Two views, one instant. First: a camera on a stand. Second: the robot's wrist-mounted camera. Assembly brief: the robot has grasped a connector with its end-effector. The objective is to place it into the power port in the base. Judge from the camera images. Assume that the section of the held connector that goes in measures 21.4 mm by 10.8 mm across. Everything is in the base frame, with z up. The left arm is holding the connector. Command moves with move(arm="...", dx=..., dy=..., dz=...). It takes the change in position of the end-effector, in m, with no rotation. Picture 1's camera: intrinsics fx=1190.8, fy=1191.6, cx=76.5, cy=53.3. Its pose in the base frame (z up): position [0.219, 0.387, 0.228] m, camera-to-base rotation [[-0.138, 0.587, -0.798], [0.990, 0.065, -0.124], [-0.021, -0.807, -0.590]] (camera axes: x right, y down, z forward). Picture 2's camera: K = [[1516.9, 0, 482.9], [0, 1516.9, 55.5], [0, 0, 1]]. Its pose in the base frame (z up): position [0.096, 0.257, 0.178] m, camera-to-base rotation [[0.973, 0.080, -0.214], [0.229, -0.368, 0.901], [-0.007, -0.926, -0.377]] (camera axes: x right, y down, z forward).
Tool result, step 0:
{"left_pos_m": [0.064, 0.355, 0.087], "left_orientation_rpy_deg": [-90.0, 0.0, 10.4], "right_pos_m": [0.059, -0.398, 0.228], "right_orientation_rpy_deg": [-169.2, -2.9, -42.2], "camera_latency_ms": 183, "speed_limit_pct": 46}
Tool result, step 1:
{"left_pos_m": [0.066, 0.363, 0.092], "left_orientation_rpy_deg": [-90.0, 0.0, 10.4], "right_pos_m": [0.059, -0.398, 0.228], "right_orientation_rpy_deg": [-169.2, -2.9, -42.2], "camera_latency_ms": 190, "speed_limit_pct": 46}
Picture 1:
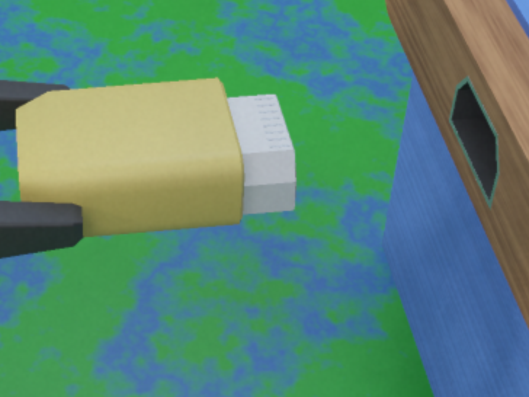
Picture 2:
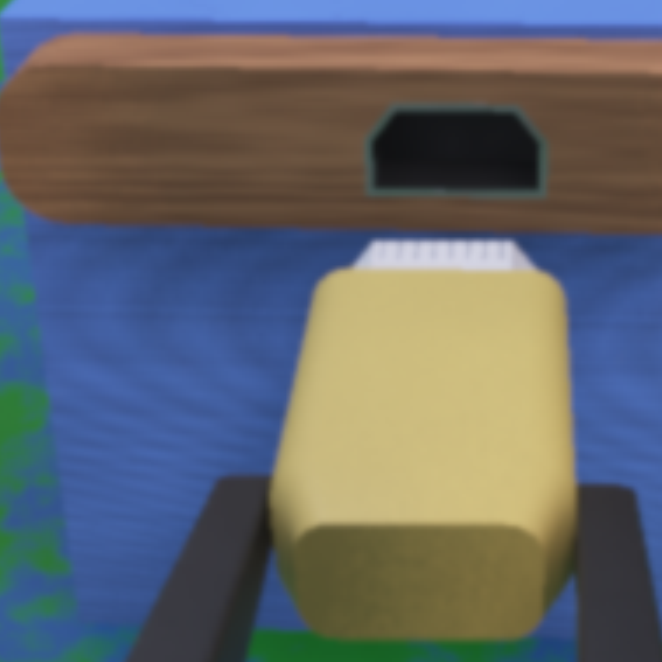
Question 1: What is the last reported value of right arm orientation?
[-169.2, -2.9, -42.2]
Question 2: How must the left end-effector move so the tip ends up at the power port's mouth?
move(arm="left", dx=-0.007, dy=0.033, dz=0.000)
